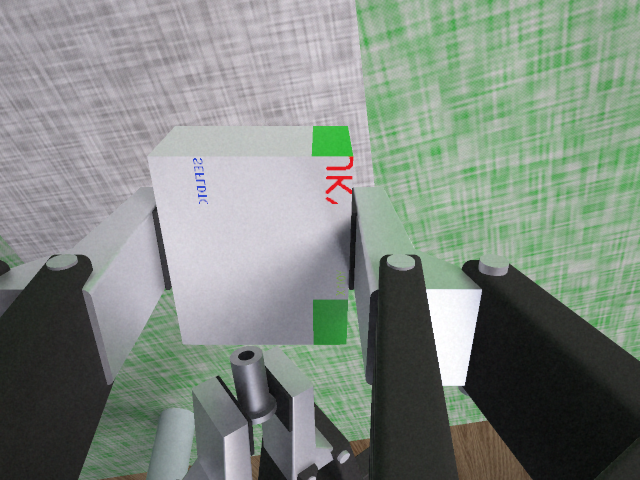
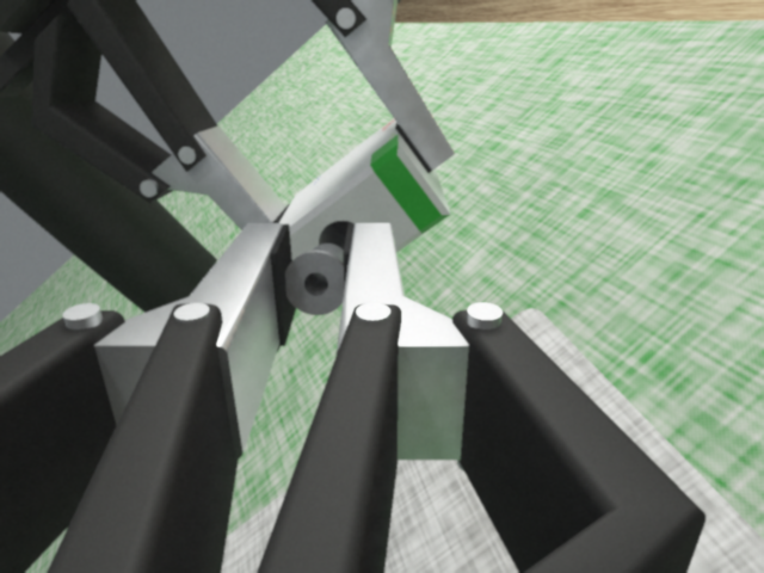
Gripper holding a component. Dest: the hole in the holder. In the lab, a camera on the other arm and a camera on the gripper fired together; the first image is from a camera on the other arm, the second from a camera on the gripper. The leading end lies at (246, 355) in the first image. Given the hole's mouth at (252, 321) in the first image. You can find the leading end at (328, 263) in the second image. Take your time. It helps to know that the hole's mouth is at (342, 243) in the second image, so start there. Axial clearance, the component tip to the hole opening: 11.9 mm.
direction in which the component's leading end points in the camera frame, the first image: [-0.09, -0.93, -0.37]
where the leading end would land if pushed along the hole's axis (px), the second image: (332, 246)
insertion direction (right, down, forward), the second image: [0.01, -0.40, 0.92]
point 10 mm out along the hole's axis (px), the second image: (339, 257)
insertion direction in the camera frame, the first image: [0.00, -0.87, -0.50]
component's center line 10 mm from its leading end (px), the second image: (322, 273)
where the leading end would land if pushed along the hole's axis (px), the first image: (242, 323)
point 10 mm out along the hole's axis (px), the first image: (254, 348)
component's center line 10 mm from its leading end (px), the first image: (251, 383)

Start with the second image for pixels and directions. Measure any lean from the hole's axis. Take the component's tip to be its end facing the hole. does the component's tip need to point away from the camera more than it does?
no

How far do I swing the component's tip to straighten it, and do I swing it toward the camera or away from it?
9.0°, toward the camera

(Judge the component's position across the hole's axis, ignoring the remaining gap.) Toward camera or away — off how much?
1.4 mm away from the camera.

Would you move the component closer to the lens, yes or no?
Yes

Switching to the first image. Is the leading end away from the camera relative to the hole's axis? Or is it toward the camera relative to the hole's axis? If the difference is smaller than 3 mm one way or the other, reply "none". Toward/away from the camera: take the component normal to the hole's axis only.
none
